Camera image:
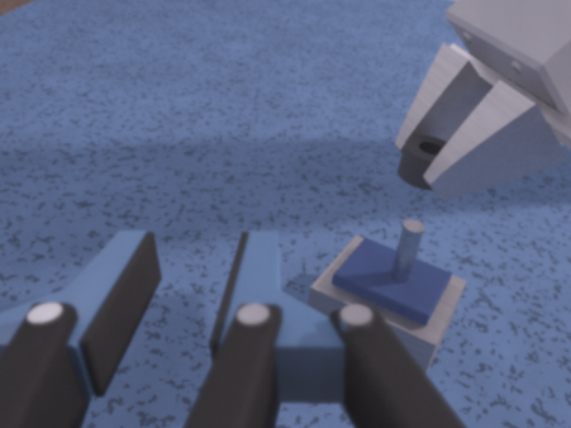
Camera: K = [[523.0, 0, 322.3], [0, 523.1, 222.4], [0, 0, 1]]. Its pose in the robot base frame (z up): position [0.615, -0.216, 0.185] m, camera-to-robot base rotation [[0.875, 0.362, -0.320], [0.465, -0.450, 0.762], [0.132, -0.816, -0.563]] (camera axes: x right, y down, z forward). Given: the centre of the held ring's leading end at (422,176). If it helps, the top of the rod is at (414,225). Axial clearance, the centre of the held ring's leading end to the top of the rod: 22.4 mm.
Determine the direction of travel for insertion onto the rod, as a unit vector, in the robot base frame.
[0.00, 0.00, -1.00]
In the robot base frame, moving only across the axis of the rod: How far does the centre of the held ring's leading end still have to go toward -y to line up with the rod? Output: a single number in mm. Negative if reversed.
3
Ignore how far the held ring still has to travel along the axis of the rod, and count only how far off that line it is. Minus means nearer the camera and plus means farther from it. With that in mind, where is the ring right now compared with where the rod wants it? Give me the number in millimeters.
+4 mm
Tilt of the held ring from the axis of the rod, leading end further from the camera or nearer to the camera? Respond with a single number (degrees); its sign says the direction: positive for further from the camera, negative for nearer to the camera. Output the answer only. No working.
3
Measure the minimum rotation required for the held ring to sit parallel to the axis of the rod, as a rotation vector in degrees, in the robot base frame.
[-2, -2, 0]
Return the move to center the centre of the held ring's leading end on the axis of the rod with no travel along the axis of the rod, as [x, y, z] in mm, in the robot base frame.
[2.9, -3.2, 0.0]
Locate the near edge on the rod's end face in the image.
(412,231)
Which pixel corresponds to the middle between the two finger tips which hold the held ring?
(417,171)
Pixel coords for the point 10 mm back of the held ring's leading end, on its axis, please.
(429,155)
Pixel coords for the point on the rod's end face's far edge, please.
(415,220)
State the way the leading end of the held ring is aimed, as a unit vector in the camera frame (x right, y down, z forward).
[-0.15, 0.78, 0.60]
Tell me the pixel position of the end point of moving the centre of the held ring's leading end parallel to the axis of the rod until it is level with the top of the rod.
(410,220)
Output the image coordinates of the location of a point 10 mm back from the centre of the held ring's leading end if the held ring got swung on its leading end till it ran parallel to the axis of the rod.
(428,154)
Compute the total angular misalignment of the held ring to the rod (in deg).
3 deg
